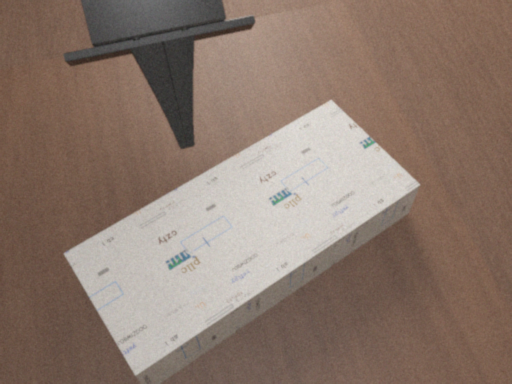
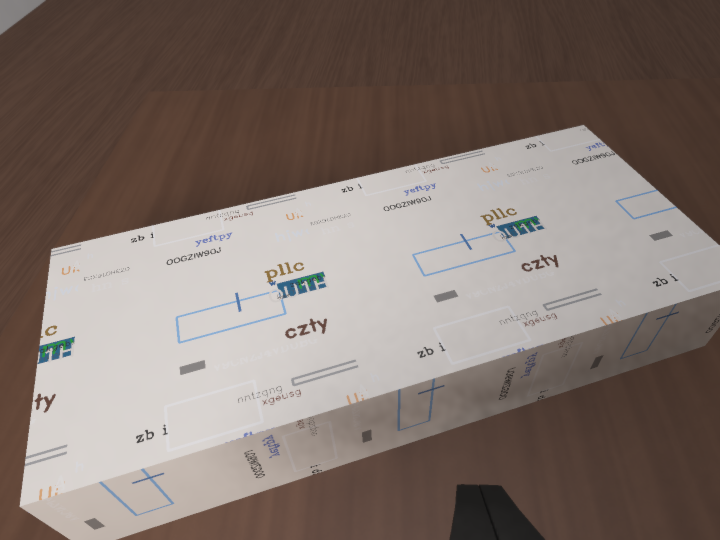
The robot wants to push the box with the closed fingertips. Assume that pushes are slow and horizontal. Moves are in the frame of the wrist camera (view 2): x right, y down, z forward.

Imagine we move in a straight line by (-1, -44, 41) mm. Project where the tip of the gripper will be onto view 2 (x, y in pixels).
(447, 304)

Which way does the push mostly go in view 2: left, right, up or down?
up

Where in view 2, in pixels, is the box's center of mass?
(380, 297)

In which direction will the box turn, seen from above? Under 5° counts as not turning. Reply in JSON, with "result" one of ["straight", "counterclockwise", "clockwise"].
{"result": "counterclockwise"}
